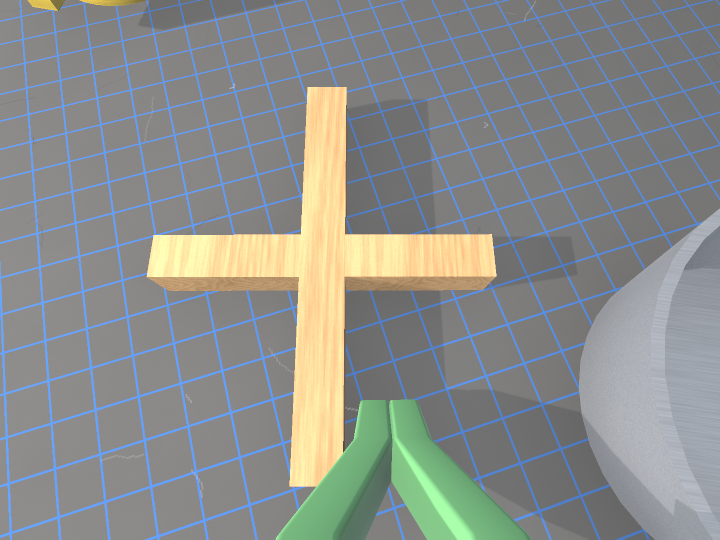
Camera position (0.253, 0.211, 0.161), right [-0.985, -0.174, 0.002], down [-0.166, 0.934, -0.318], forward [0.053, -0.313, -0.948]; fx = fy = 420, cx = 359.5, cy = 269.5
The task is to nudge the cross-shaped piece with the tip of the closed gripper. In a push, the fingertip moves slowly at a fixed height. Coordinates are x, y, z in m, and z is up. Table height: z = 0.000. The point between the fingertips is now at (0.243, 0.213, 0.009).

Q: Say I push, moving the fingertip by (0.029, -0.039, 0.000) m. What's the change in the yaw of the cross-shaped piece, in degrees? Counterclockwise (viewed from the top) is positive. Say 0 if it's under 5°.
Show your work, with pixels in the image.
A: The push goes from (388, 422) to (326, 299).
In the image, it goes mostly up.
The center of mass is at (324, 263).
The push's line passes left of the center of mass.
Pushing up, left of the center of mass, turns it clockwise.
Answer: -16

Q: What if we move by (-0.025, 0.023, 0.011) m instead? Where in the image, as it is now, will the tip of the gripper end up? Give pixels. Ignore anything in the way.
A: (463, 519)
